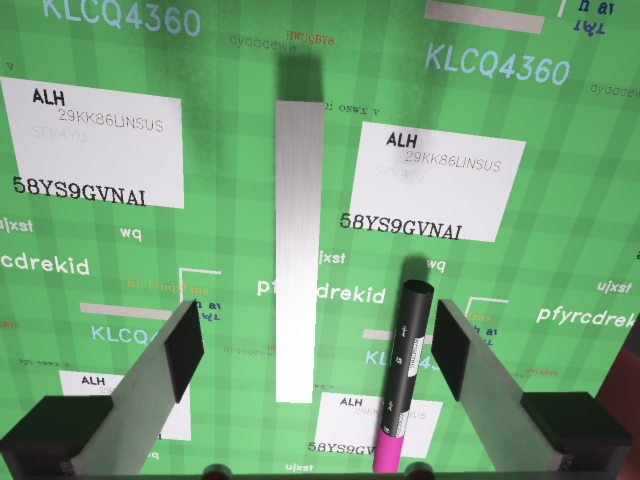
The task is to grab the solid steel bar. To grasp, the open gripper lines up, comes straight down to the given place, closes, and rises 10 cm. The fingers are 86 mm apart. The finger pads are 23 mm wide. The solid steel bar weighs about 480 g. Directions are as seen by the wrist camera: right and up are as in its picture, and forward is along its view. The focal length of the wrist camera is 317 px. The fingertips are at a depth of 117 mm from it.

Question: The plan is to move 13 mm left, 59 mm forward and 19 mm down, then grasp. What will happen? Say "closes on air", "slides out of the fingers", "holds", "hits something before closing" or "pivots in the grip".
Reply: holds

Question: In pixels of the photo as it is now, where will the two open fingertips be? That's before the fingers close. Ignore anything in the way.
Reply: (217, 332) and (372, 331)

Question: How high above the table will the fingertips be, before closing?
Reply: 10 mm

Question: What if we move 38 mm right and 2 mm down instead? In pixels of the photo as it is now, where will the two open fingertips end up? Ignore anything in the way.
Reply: (305, 333) and (538, 332)

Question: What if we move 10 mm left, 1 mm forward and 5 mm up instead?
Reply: (174, 314) and (406, 313)

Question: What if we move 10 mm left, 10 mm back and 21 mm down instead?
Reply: (159, 398) and (414, 397)

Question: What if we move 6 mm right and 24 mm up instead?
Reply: (215, 263) and (449, 262)
